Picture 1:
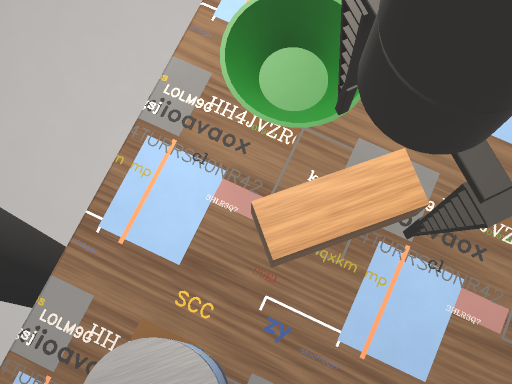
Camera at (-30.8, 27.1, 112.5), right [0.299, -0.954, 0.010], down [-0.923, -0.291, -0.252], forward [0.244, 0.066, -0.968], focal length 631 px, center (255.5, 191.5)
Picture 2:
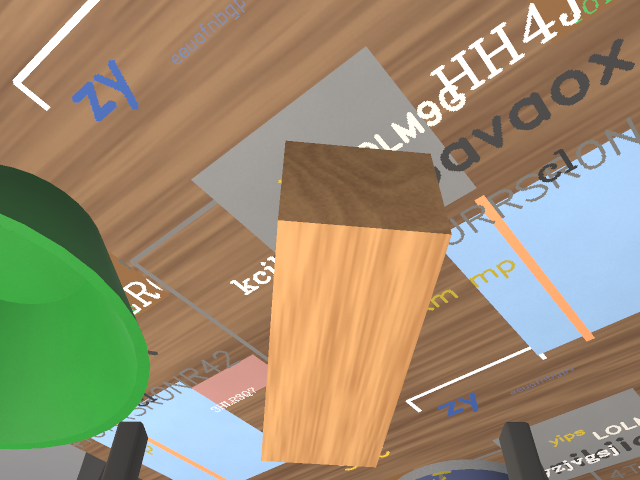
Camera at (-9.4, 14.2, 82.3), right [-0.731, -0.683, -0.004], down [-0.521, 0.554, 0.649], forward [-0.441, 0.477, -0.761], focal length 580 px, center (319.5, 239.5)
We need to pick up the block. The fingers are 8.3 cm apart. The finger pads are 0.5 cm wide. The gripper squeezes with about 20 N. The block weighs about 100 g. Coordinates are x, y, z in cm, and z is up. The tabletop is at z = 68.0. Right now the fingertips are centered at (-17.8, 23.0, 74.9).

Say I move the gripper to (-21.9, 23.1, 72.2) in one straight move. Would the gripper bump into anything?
No

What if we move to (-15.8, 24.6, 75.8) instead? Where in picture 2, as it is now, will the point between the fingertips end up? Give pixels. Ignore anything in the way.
(211, 461)

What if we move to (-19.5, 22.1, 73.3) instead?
(393, 384)

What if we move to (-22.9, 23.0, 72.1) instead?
(443, 410)

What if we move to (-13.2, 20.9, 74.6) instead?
(221, 275)

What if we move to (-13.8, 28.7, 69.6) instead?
(110, 303)

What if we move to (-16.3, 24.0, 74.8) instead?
(249, 417)

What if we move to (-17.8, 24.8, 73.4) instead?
(278, 406)
